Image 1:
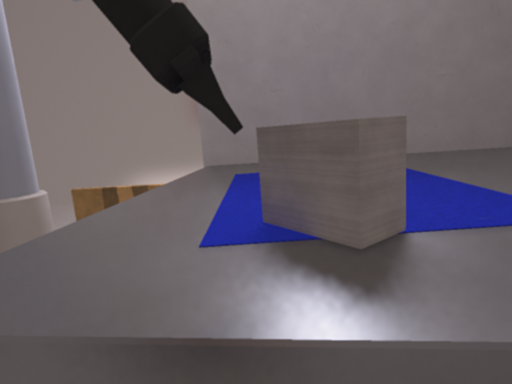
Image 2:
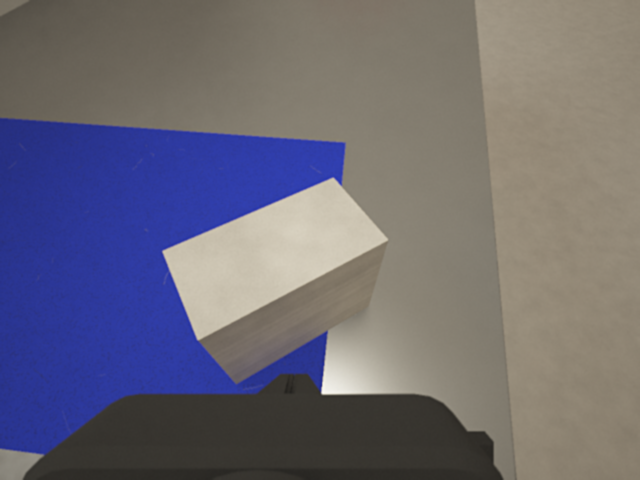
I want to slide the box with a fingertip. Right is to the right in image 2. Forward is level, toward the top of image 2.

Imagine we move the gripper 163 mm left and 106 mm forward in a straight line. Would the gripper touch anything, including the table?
Yes
